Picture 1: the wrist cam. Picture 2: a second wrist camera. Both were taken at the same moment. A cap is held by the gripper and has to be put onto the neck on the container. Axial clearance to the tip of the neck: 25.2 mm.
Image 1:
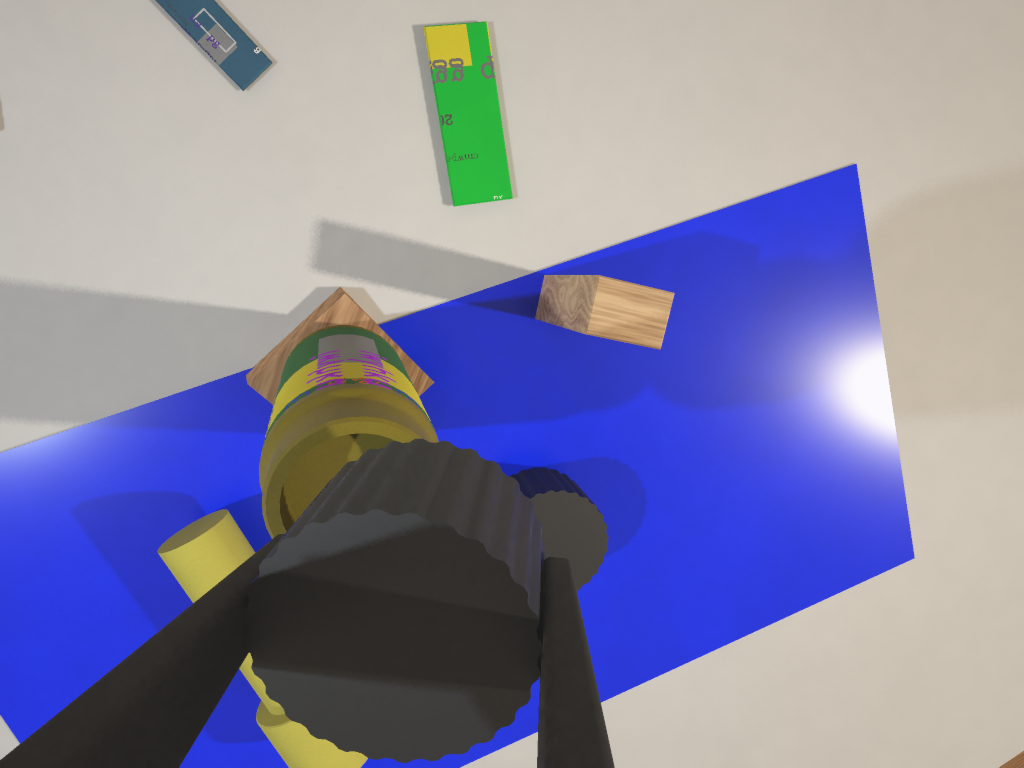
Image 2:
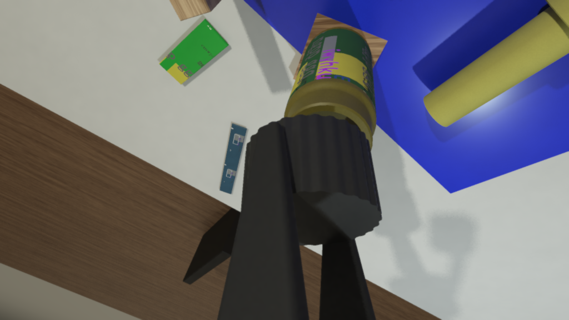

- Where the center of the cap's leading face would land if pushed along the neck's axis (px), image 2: [313, 122]
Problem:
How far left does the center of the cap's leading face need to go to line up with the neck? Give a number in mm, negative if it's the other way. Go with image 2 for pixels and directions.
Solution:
-8
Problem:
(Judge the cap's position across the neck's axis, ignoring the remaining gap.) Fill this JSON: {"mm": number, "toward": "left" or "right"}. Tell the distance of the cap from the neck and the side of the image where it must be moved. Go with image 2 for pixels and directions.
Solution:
{"mm": 8, "toward": "right"}
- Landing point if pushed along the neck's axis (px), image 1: [412, 494]
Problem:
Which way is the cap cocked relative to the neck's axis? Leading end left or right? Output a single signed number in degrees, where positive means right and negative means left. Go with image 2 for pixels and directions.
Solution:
-11
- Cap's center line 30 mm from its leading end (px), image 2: [310, 222]
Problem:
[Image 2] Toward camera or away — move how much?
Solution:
11 mm away from the camera.
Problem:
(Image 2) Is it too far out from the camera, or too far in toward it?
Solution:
Too far in toward the camera, 11 mm.
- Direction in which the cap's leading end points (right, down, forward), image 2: [0.01, -0.84, 0.55]
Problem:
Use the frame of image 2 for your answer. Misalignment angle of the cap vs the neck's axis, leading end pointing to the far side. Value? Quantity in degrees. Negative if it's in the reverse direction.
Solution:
-18
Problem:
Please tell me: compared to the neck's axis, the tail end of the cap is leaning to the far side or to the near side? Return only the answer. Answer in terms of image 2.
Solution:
Far side
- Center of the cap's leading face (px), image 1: [427, 547]
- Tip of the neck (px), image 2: [326, 143]
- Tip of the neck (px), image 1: [358, 501]
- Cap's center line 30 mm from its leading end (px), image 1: [391, 644]
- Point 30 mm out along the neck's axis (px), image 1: [366, 570]
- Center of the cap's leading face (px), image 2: [307, 154]
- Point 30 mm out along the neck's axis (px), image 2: [320, 184]
